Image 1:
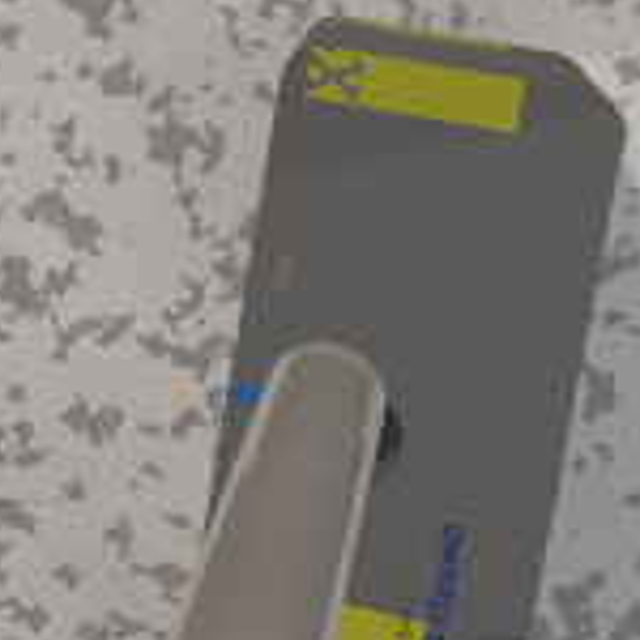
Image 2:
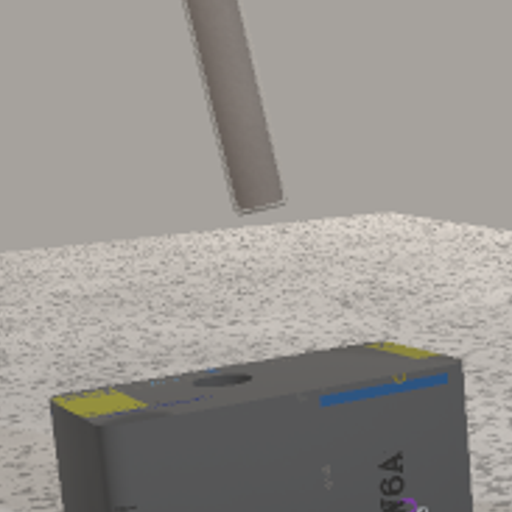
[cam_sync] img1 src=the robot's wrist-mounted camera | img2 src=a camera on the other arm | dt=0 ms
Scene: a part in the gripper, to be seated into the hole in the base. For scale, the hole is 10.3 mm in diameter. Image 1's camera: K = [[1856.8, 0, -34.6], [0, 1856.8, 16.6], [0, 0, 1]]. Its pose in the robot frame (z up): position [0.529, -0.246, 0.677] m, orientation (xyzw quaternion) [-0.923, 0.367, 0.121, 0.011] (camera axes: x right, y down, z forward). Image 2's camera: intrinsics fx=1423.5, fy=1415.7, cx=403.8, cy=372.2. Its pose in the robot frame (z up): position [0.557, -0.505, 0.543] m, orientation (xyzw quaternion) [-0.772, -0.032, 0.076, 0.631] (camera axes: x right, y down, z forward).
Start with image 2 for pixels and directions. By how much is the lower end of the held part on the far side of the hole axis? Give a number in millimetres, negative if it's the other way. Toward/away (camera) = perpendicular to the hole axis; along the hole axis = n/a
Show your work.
Image 2: leading end at [262, 209], hole at [222, 380]
Image 1: leading end at [326, 393], hole at [349, 438]
Let g be the gap along the axis, d the offset away from image 2's camera, and s the offset to the right in image 2
s ≈ 9.4 mm
In image 2 it looks 28.1 mm out along the axis: 0.98 g + 0.19 d = 28.1
In image 1 it looks -2.1 mm across the axis (right is positive): -0.9 d + 0.44 s = -2.1
Solving: g = 27.3 mm, d = 6.9 mm
Final answer: 6.9
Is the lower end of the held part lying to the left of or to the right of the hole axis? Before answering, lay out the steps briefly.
Leading end at [262, 209], hole at [222, 380]
Gap along the axis ≈ 27.3 mm
Pushed straight in, it lands at [277, 367]
Its miss has a component of 56.2 px right
Scale that way ≈ 5.95 px/mm
Offset = 56.2 / 5.95 = 9.4 mm
Final answer: Right
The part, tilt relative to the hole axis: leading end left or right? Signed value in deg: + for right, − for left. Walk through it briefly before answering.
Leading end at [262, 209]
30 mm back along its center line: [219, 30]
If it were straight, that would be at [244, 27]
The difference has a component of 25.8 px left
At about 6.13 px/mm, that's 25.8 / 6.13 = 4.2 mm
Its tail end leans asin(4.2 / 30) = 8° that way, so its leading end points right
Final answer: 8
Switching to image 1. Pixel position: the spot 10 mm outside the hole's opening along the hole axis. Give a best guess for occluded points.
[345, 470]
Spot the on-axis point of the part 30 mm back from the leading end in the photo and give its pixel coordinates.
[274, 564]
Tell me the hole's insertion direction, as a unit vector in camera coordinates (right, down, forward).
[0.23, -0.07, 0.97]
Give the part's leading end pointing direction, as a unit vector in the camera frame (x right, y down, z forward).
[0.30, -0.19, 0.94]
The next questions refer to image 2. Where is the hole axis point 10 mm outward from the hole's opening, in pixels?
[216, 321]
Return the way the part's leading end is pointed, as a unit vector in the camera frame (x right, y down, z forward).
[0.21, 0.95, 0.21]
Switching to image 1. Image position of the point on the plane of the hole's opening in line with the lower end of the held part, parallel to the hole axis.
[338, 317]
